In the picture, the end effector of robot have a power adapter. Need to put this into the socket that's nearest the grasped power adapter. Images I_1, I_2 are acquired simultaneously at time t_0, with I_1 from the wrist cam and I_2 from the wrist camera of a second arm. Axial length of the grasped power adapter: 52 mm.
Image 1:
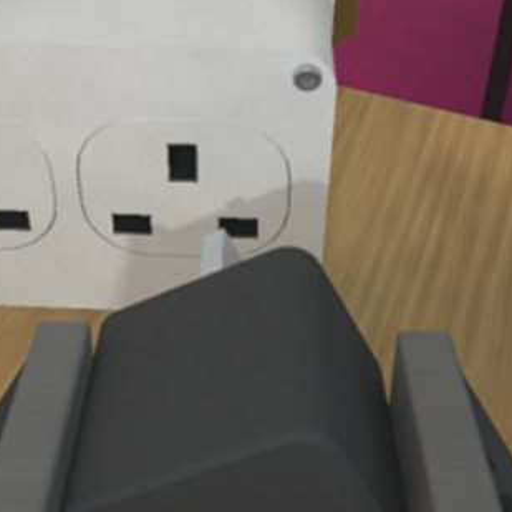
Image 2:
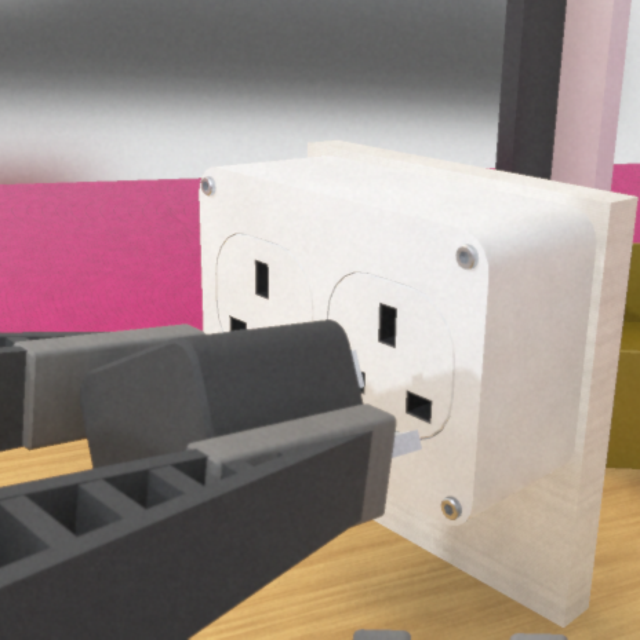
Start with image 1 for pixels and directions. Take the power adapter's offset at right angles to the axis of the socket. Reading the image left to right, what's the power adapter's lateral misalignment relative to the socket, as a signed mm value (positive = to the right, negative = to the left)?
+12.6 mm

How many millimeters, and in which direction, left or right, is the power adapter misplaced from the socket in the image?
12.6 mm, right

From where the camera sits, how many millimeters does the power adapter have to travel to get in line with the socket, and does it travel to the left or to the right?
12.6 mm, to the left

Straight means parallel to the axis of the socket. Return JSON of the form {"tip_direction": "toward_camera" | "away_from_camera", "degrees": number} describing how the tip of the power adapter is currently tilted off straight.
{"tip_direction": "away_from_camera", "degrees": 7.5}

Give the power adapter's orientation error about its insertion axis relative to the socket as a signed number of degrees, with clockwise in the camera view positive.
-27.5°

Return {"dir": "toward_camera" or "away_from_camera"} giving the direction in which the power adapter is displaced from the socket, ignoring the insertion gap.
{"dir": "away_from_camera"}

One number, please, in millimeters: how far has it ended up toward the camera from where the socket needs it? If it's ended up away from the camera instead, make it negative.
-1.6 mm
